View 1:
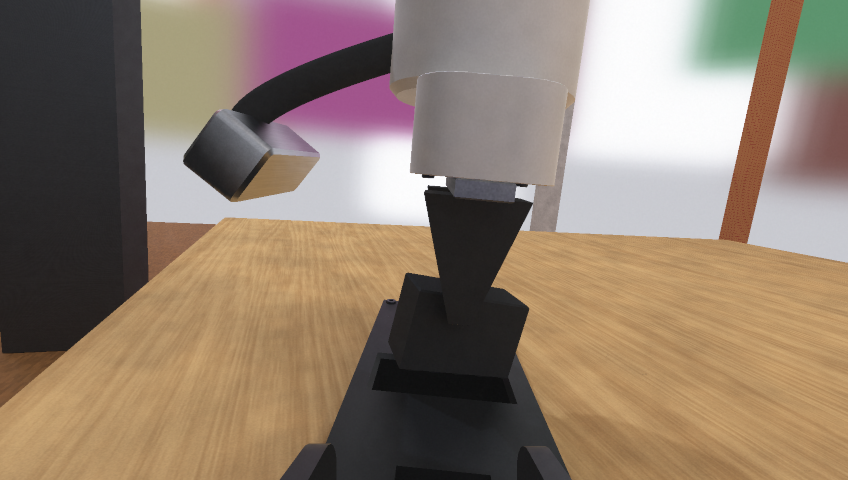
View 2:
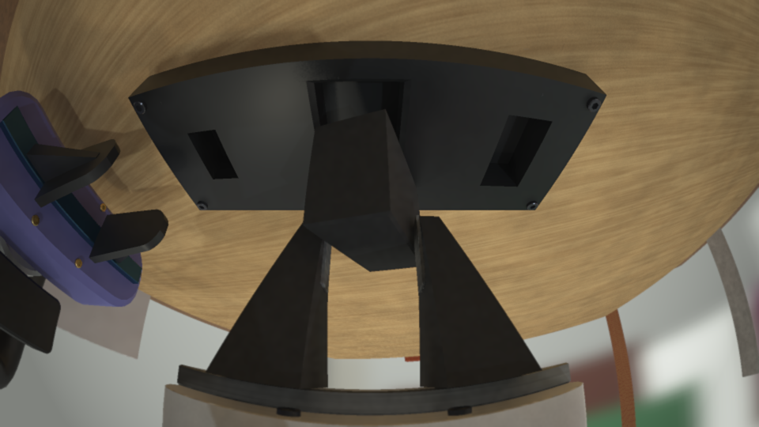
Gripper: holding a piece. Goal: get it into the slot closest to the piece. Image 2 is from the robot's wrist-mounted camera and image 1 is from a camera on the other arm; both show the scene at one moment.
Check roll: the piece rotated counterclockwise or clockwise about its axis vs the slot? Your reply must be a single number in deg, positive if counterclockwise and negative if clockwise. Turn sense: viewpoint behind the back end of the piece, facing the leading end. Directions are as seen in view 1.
19
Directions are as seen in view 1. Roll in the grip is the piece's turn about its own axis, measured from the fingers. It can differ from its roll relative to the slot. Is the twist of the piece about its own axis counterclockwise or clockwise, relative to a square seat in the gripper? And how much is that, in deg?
Counterclockwise, 18 deg
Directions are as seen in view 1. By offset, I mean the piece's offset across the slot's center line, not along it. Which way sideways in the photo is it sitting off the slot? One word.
right
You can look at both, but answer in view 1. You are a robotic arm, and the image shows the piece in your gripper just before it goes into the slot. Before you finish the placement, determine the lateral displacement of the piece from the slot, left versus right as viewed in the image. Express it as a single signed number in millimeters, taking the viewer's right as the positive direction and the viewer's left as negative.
+2 mm
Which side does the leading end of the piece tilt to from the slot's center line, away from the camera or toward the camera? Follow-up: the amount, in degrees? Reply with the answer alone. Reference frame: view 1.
Toward, 1 deg
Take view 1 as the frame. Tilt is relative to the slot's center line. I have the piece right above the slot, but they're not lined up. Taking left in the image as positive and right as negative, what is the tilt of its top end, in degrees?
-9°
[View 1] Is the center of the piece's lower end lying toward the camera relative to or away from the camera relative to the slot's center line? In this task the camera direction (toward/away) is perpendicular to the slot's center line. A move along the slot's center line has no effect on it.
Away
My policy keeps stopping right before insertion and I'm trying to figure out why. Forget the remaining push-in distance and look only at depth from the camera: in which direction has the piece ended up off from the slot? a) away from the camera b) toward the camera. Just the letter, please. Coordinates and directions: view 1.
a
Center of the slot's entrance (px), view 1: (440, 375)
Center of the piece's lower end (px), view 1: (446, 361)
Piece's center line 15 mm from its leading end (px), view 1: (455, 331)
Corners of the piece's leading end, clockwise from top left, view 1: (389, 344), (484, 354), (504, 378), (400, 369)
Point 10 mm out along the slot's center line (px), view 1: (443, 355)
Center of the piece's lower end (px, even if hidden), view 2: (374, 162)
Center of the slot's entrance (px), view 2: (360, 150)
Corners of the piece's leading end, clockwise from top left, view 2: (318, 126), (383, 109), (415, 189), (369, 197)
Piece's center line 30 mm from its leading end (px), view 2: (376, 236)
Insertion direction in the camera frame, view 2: [-0.01, -0.81, 0.58]
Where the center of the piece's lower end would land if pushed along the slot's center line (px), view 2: (374, 154)
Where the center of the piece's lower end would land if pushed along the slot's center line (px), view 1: (445, 370)
